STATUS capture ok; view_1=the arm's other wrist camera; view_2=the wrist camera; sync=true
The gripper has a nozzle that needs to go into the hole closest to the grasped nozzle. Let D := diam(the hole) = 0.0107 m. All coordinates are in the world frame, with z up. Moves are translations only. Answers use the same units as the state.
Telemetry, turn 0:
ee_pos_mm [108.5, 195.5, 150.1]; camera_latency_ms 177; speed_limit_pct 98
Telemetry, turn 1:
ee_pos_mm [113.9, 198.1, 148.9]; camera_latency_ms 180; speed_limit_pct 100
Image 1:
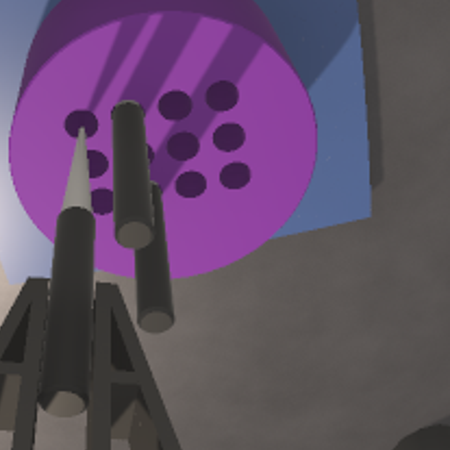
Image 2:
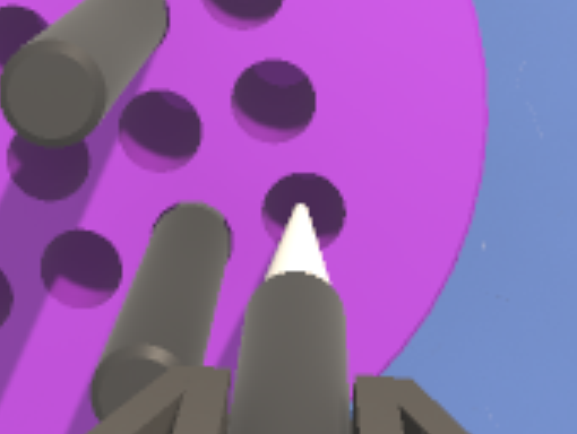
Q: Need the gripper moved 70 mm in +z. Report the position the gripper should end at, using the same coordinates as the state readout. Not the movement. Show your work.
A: Now at [113.9, 198.1, 148.9]
Move by [0.0, 0.0, 70.0]
x: 113.9 + 0.0 = 113.9
y: 198.1 + 0.0 = 198.1
z: 148.9 + 70.0 = 218.9
Answer: [113.9, 198.1, 218.9]
